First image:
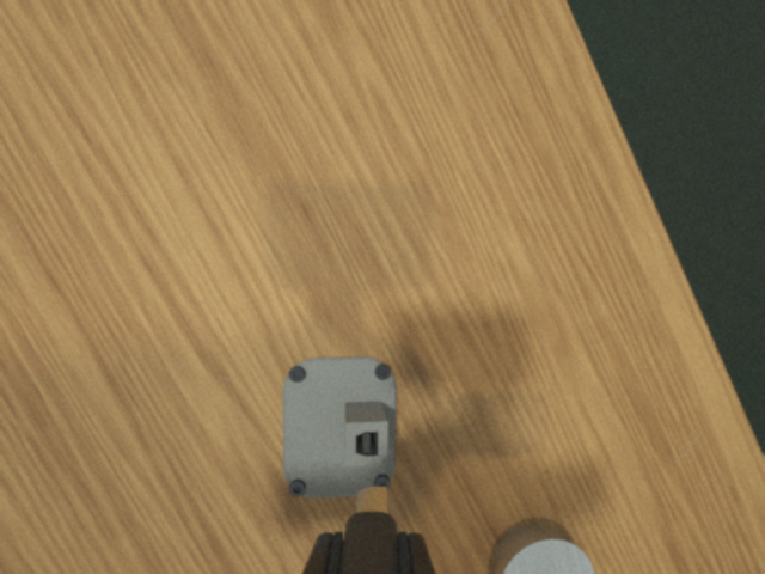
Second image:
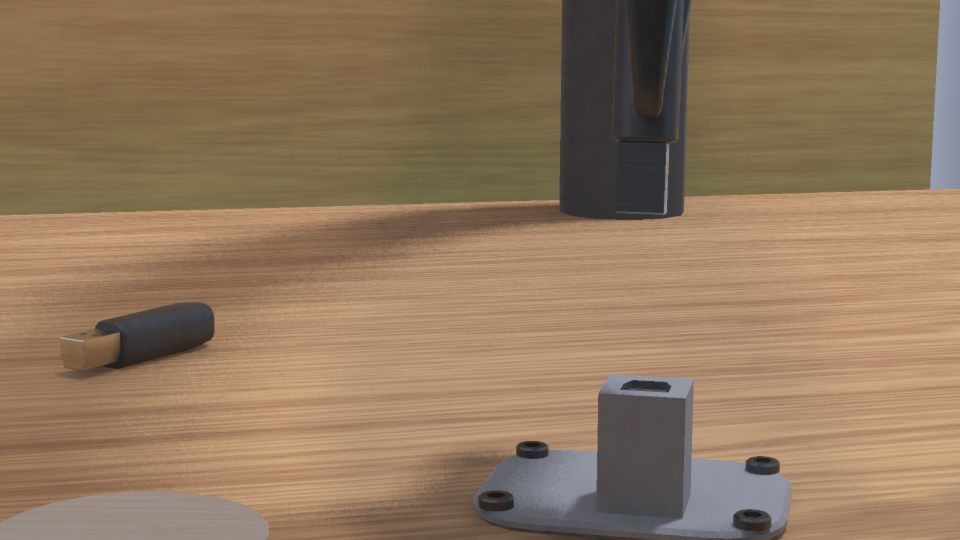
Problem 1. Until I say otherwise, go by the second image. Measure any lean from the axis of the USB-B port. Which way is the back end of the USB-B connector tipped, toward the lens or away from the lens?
Away from the lens
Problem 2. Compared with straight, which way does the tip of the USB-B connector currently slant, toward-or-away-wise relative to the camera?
Toward the camera
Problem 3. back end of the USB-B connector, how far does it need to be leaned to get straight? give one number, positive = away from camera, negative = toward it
-7°
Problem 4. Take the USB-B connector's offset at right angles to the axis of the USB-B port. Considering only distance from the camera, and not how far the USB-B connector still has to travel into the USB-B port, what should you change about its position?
Move it closer to the camera
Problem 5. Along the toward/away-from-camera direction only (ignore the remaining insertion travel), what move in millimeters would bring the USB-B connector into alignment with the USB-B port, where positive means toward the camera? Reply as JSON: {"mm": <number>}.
{"mm": 1}
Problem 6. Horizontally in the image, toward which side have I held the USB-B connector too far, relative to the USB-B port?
The left.
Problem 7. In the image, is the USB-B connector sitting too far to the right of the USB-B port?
No
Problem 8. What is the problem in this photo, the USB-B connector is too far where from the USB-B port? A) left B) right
A
